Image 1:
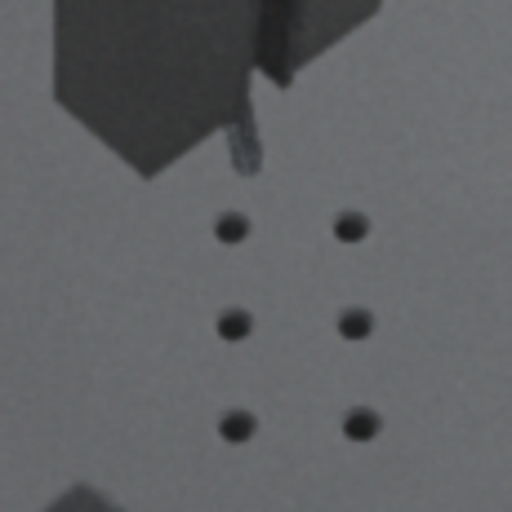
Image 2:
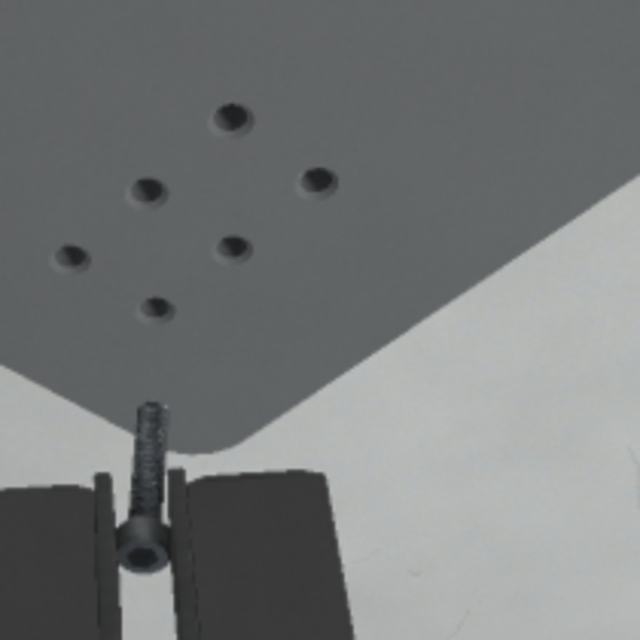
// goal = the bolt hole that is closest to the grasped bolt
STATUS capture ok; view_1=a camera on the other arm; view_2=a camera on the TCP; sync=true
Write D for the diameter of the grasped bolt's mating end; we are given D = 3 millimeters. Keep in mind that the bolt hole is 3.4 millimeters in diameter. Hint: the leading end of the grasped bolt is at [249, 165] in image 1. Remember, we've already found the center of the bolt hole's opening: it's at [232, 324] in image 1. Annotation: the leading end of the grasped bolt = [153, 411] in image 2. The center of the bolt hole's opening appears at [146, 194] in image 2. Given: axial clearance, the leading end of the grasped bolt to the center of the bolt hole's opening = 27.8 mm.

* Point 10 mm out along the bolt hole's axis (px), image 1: [233, 266]
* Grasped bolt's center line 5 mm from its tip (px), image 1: [240, 128]
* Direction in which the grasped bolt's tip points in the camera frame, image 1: [0.13, 0.51, 0.85]
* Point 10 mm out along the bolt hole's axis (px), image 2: [149, 260]
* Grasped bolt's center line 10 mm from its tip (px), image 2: [147, 489]
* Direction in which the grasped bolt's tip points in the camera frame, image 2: [0.04, -0.59, 0.80]
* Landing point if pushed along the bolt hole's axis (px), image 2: [145, 209]
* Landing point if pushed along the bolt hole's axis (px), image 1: [245, 337]
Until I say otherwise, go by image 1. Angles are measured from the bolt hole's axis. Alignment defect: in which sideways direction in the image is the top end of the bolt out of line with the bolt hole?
Left
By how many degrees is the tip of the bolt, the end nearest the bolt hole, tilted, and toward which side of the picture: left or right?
10° to the right
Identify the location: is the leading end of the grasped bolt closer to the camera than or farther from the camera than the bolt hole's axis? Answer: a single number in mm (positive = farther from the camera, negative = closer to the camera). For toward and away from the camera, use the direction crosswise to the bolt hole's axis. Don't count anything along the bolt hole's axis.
-2
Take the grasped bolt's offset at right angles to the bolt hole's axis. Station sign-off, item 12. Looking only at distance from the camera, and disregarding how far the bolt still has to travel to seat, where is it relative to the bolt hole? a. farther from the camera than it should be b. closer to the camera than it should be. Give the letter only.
b
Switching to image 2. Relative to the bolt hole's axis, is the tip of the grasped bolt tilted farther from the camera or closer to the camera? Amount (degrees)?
9° farther
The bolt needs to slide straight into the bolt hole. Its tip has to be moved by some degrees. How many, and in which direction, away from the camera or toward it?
9 degrees, toward the camera.
